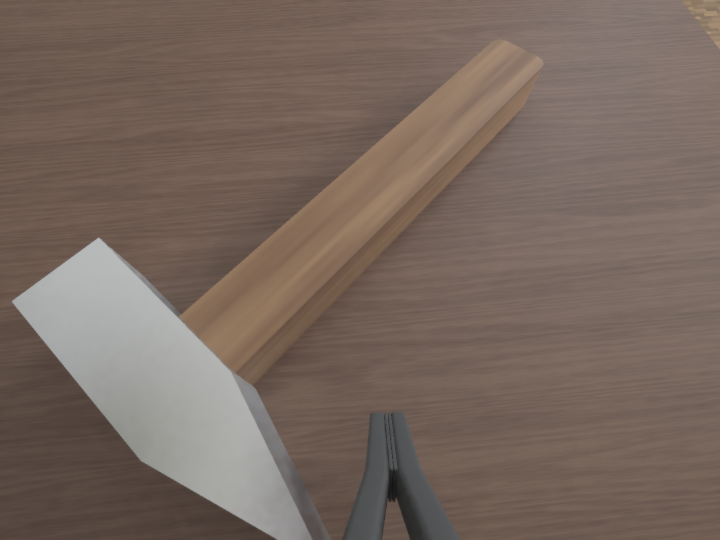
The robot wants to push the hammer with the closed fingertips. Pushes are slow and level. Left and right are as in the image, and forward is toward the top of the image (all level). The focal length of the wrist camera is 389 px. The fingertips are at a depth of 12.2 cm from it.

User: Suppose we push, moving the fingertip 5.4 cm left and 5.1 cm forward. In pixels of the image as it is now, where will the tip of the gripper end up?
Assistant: (237, 279)

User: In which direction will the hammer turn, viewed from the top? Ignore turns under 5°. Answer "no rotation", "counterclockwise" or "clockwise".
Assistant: counterclockwise

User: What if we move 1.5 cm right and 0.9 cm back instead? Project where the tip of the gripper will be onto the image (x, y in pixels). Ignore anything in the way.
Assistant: (436, 459)

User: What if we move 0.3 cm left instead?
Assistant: (377, 427)

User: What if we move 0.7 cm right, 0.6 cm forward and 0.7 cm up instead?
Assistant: (410, 405)
